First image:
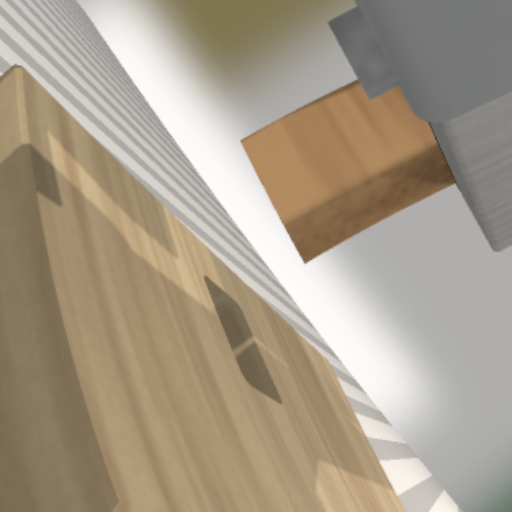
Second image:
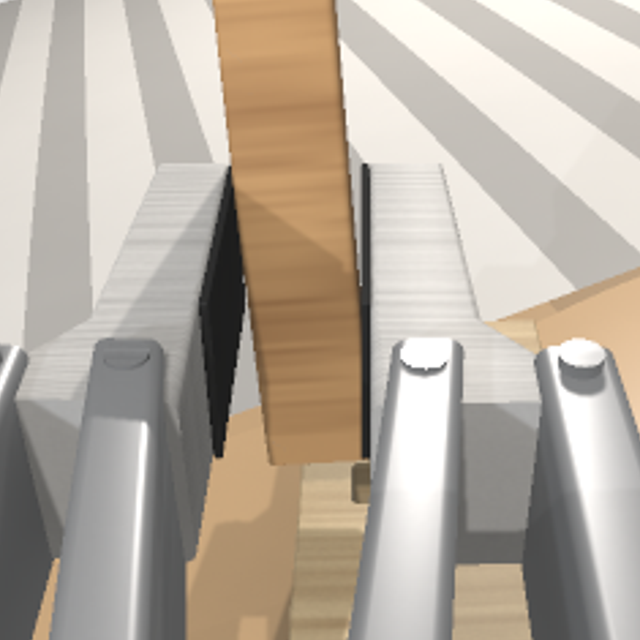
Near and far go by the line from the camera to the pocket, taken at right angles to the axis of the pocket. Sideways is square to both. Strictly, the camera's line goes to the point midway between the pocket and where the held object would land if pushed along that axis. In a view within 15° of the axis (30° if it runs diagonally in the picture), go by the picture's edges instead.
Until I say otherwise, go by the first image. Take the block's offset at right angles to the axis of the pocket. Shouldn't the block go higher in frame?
No
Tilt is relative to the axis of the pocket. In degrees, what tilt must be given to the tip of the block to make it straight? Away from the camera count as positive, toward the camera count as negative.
+6°
